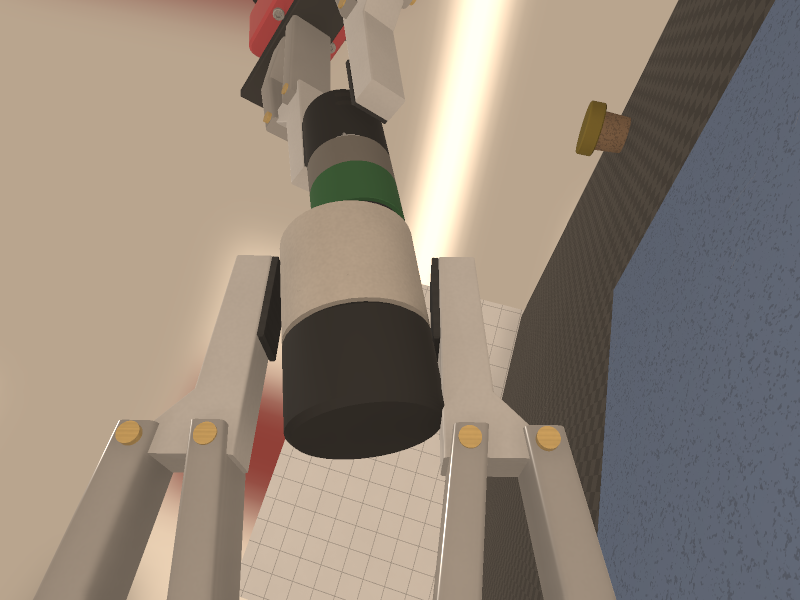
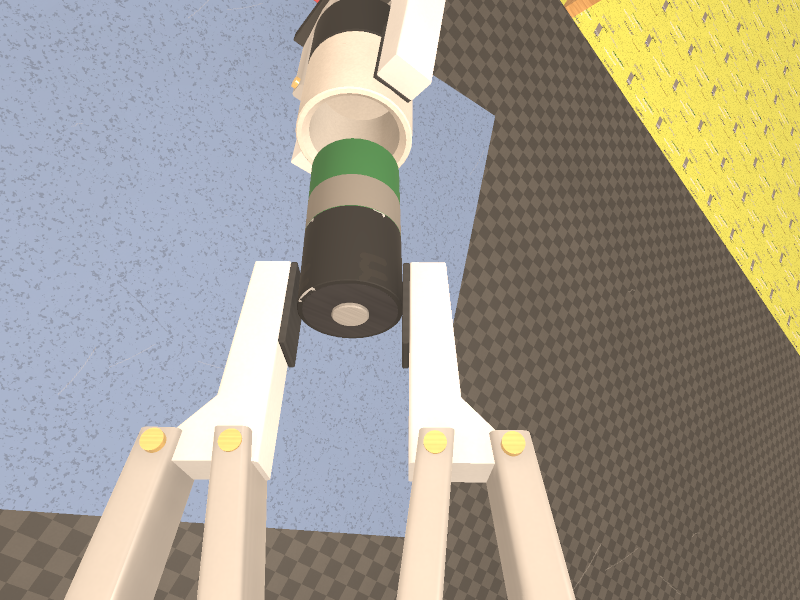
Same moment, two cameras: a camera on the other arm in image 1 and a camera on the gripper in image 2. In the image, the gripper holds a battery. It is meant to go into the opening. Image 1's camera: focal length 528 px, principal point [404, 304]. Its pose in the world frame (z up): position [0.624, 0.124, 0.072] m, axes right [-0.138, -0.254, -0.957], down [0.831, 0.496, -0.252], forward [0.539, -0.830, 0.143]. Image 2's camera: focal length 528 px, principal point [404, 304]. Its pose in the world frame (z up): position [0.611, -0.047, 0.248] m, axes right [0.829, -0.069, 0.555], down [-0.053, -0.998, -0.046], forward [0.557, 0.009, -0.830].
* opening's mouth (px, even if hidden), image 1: [347, 246]
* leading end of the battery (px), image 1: [360, 232]
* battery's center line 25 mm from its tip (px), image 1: [350, 173]
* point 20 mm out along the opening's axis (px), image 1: [341, 193]
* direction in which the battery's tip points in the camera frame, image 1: [0.17, 0.80, -0.57]
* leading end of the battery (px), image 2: [355, 173]
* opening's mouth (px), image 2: [354, 139]
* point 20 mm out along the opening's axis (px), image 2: [349, 186]
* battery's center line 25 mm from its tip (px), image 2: [353, 235]
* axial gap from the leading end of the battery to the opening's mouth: 8.2 mm
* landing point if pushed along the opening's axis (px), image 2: [357, 154]
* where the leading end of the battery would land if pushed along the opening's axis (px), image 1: [363, 254]
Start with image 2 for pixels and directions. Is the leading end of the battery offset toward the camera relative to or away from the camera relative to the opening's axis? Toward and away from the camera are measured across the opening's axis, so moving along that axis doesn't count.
away
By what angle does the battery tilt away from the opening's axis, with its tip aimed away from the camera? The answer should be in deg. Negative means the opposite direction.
0.3
